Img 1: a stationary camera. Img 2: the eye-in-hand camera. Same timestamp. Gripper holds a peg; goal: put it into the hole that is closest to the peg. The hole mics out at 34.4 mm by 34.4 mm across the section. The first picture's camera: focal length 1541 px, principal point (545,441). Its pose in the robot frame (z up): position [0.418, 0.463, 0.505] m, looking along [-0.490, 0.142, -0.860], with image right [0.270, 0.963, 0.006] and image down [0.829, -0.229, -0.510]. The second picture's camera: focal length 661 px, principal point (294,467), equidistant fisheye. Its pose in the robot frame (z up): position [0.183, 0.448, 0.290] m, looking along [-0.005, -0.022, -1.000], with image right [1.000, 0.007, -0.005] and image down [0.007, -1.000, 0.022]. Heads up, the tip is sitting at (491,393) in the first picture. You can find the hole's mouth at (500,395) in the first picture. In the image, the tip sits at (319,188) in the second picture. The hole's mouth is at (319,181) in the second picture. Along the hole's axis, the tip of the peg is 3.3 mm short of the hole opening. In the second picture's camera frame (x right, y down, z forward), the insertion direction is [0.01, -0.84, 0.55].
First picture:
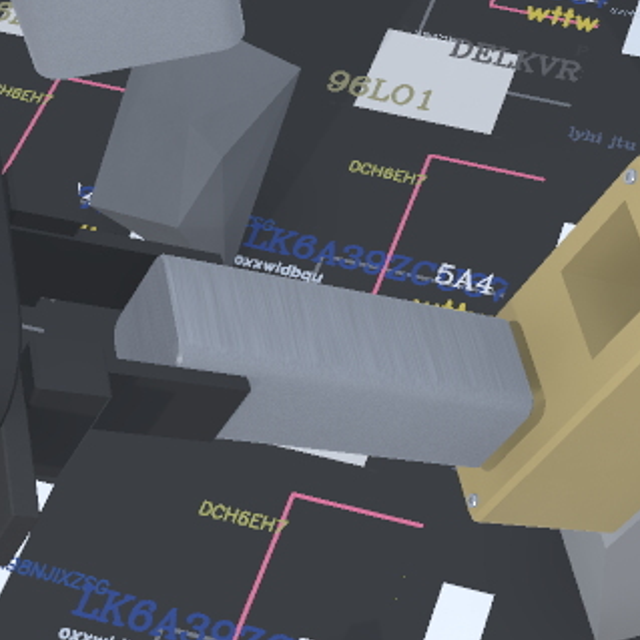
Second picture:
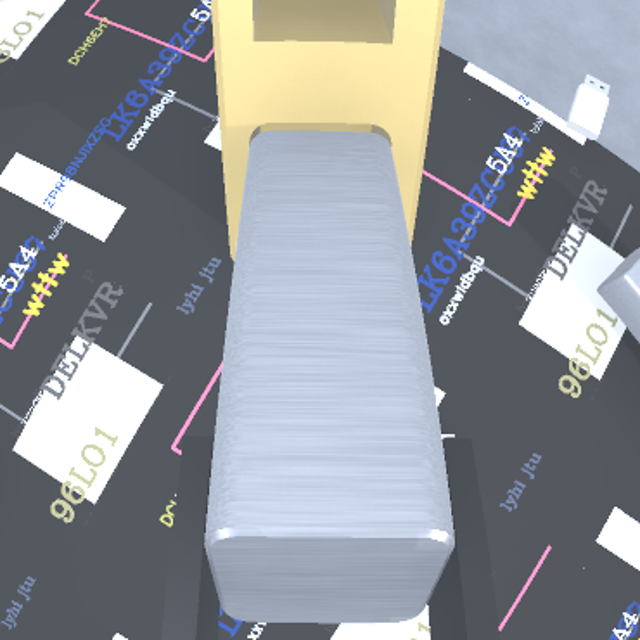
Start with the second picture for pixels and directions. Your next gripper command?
It's lined up and straight, so slide it straight in.
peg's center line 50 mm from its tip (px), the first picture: (337,370)
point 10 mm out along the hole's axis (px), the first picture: (471,391)
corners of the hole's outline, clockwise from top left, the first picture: (516,312), (549,411), (483,478), (454,381)
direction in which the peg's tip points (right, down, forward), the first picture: [0.79, 0.11, 0.60]
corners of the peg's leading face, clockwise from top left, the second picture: (252,132), (388,134), (378,239), (257,237)
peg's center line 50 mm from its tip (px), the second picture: (322,326)
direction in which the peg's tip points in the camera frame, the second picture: [0.01, -0.83, 0.55]
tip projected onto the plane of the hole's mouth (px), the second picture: (319,181)
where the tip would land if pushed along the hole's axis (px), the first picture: (500,395)
